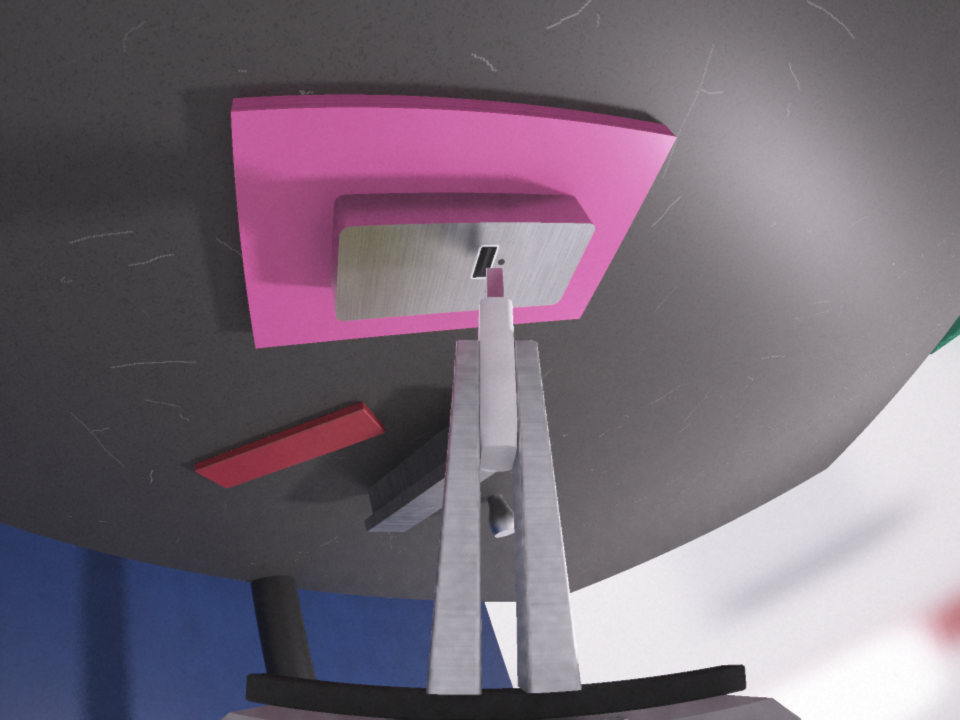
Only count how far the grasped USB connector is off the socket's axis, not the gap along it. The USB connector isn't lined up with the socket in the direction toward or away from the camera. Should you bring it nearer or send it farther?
Farther
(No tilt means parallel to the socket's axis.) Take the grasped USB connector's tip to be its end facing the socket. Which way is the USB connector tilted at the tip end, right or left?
Right
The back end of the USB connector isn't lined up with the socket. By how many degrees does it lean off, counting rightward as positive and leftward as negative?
-16.5°
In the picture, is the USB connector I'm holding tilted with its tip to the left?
No
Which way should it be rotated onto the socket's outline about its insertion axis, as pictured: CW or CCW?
CW
